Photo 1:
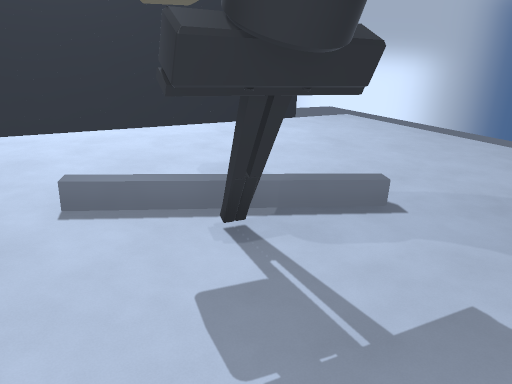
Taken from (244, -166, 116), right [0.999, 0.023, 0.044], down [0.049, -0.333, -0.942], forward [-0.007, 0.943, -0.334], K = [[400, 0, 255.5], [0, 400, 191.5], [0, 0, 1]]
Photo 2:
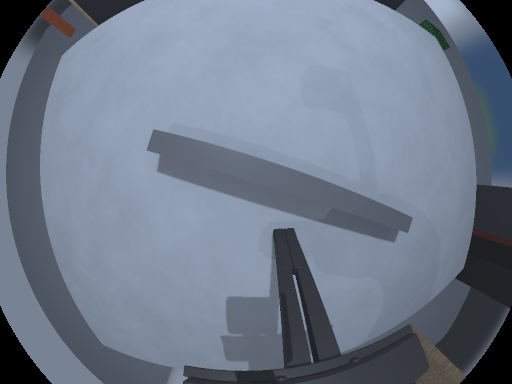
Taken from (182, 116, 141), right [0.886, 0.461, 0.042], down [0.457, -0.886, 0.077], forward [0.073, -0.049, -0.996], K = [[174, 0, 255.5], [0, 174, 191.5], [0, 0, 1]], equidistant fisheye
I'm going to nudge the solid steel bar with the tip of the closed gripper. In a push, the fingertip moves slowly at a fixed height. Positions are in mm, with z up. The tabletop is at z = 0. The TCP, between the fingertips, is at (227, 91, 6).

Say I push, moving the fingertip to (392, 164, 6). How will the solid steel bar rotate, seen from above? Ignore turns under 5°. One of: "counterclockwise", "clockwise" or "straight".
straight

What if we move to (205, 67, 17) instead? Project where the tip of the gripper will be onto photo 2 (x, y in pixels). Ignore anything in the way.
(245, 250)

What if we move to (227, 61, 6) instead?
(266, 261)

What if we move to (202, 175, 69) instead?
(340, 94)

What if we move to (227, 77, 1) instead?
(274, 244)
